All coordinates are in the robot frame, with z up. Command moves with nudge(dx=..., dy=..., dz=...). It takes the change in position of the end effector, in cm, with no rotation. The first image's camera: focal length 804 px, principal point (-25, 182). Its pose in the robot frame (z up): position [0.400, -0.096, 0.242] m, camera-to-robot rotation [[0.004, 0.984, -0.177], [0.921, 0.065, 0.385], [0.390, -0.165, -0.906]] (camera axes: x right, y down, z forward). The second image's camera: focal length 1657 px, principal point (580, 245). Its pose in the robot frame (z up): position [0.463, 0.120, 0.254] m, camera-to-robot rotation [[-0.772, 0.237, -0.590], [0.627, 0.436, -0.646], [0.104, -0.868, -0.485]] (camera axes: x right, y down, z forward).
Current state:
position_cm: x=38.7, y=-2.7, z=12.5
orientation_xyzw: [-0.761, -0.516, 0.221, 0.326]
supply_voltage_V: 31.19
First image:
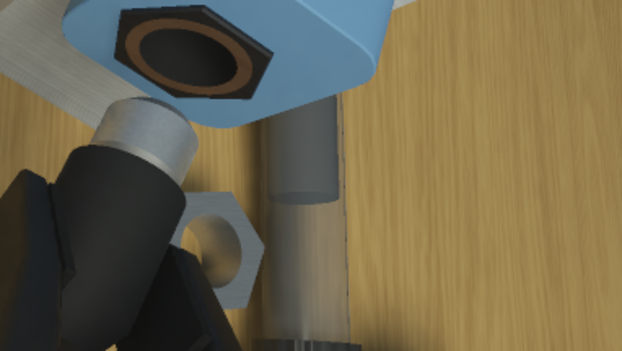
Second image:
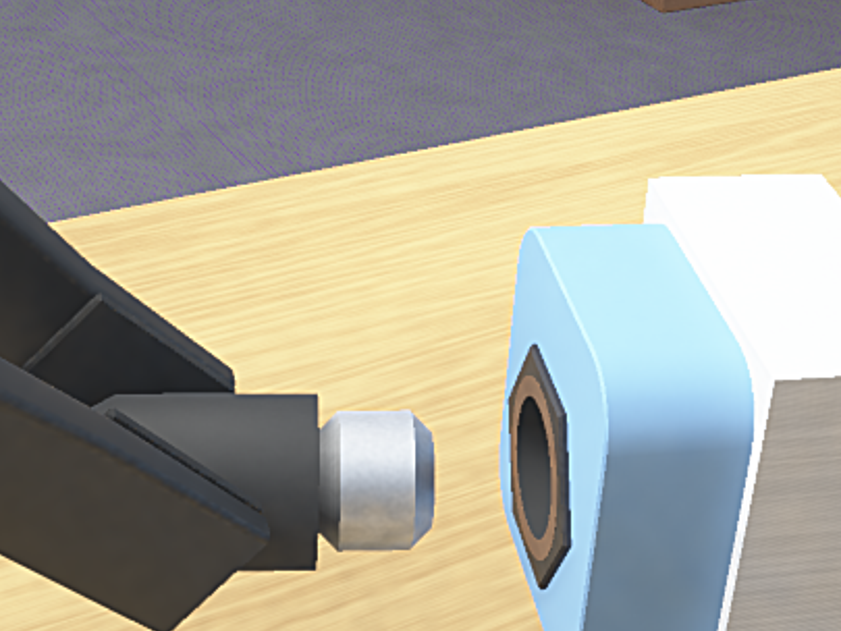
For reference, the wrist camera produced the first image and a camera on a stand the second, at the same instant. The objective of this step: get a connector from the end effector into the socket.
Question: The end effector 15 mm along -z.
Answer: nudge(dx=0.0, dy=0.0, dz=-1.5)
